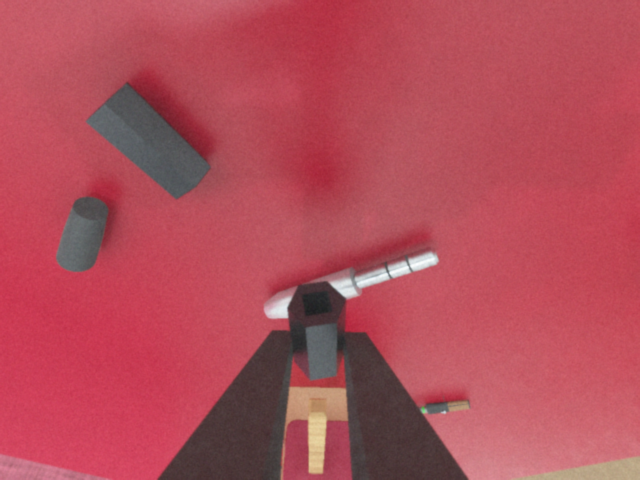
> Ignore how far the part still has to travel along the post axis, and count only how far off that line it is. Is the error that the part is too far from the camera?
Yes
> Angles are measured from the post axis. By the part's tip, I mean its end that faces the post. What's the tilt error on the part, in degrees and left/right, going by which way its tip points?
2° right
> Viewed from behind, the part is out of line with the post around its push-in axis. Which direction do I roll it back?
Clockwise
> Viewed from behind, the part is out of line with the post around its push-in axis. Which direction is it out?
Counterclockwise
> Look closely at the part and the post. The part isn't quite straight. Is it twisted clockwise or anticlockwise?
anticlockwise
